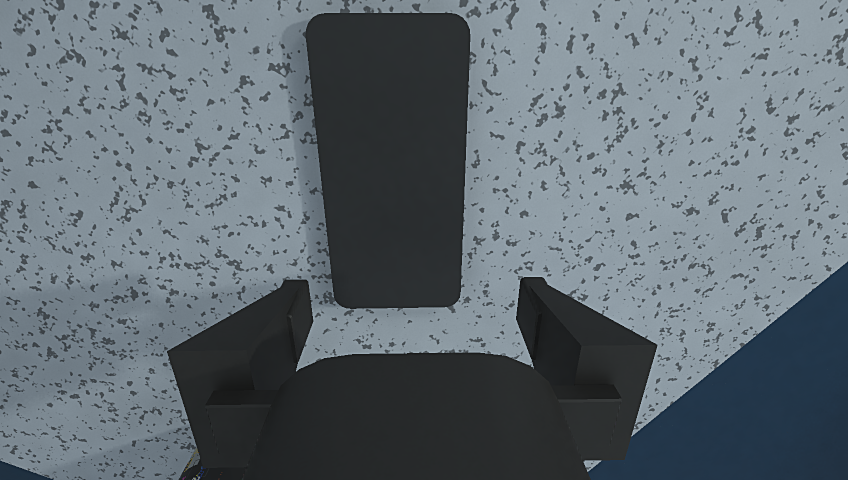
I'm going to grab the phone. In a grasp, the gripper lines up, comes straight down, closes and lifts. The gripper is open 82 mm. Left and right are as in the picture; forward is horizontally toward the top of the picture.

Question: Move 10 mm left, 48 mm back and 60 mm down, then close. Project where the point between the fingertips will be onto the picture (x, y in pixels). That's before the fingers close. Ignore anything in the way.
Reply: (397, 315)

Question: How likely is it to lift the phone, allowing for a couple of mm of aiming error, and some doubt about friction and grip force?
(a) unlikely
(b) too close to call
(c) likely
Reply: a

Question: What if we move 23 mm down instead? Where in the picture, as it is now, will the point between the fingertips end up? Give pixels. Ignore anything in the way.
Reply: (414, 272)

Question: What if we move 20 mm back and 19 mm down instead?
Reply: (415, 314)

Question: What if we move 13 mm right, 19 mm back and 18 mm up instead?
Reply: (449, 369)

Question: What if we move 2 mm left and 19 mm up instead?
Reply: (408, 329)

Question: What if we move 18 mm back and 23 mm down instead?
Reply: (415, 305)

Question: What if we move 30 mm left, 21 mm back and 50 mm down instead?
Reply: (357, 282)

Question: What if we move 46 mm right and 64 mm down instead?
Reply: (499, 234)

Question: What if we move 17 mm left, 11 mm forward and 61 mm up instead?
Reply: (347, 394)
